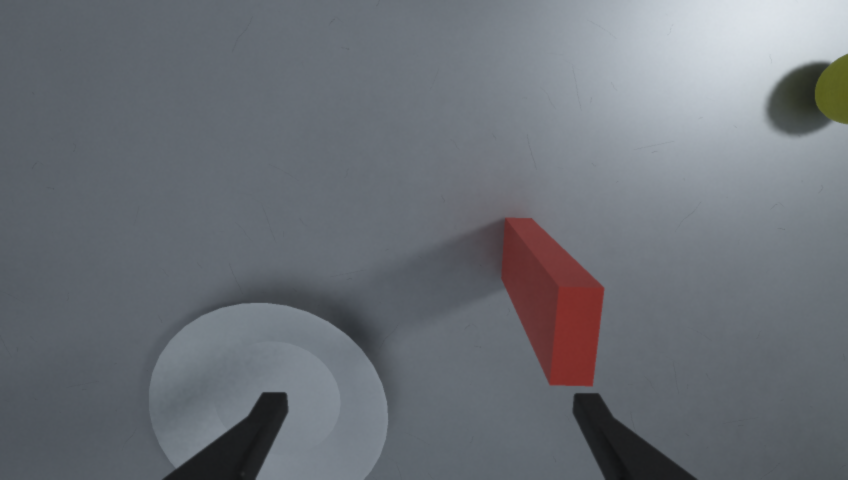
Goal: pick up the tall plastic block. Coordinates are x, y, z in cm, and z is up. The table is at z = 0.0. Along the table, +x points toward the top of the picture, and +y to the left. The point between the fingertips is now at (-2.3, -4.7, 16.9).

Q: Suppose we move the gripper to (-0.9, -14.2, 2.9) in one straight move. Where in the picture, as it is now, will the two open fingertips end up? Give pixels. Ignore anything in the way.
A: (524, 241) and (671, 241)

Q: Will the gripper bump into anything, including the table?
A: Yes.
